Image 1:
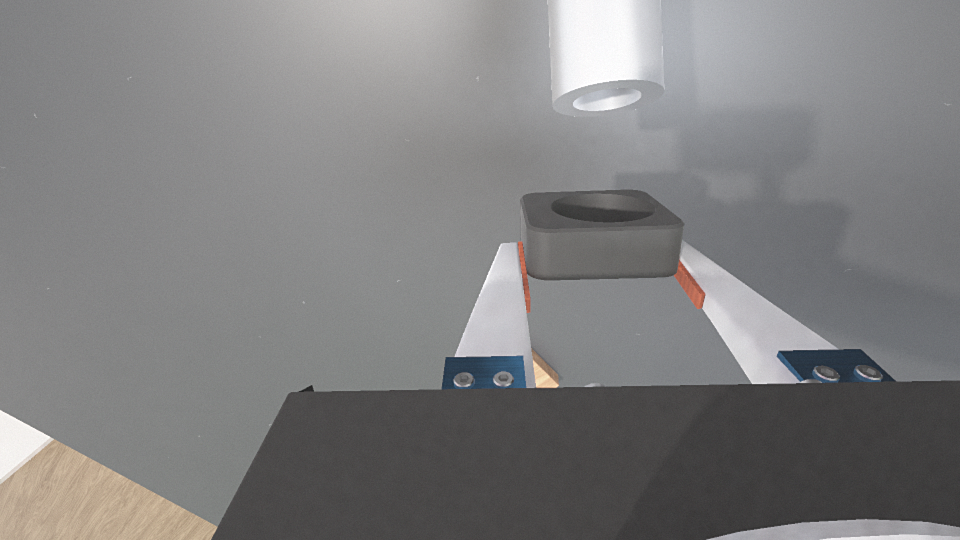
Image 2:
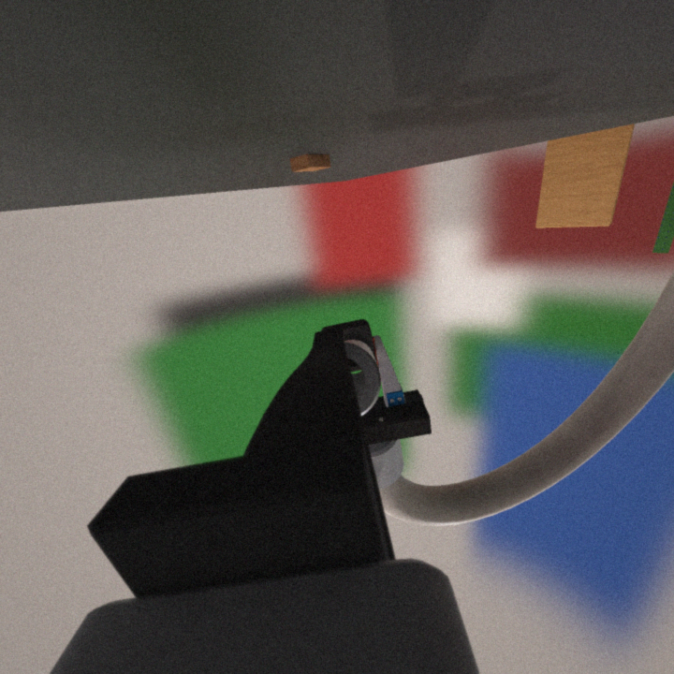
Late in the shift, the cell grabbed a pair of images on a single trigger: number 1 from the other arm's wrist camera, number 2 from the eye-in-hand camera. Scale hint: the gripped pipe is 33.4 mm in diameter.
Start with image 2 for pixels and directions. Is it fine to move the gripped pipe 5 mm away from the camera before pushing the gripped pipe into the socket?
Not yet. Swing the gripped pipe's tail end 3° right and 21° away from the camera, pivoting on its leading end. Then make that move, and push it straight in.
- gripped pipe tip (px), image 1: (606, 100)
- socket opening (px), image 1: (601, 206)
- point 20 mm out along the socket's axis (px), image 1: (606, 144)
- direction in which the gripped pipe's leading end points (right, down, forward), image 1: [0.05, 1.00, 0.03]
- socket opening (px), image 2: (351, 350)
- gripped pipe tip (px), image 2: (352, 360)
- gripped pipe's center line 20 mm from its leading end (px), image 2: (351, 362)
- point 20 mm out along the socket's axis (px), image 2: (352, 359)
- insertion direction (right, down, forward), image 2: [0.00, -0.35, 0.94]
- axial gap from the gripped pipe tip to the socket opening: 33 mm
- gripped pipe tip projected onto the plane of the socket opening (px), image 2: (351, 345)
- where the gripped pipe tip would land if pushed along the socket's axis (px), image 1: (599, 202)
